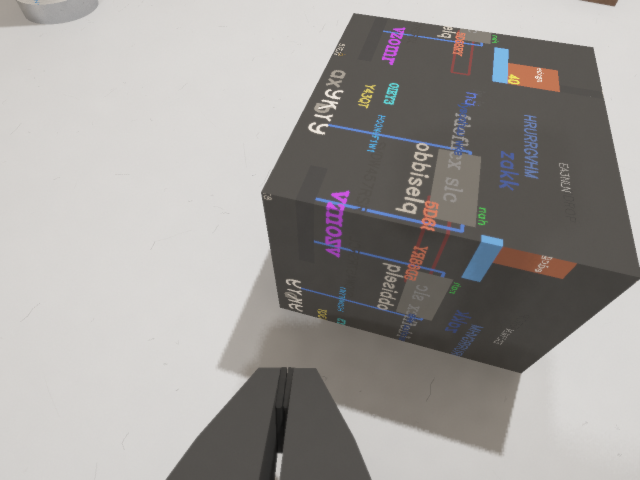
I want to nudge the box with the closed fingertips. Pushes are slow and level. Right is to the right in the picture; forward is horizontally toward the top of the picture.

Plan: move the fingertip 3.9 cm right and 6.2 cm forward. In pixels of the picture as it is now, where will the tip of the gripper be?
(399, 219)

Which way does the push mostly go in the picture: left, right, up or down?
up

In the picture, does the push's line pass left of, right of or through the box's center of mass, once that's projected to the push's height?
Through it

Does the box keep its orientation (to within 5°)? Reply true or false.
true
